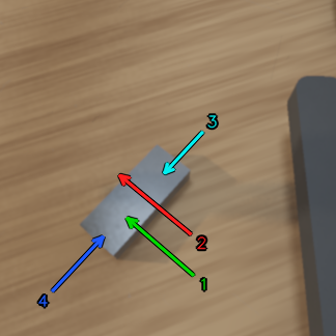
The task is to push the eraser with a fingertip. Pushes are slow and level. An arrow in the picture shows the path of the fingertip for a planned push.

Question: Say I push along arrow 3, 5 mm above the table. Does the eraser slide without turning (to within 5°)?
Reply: Yes
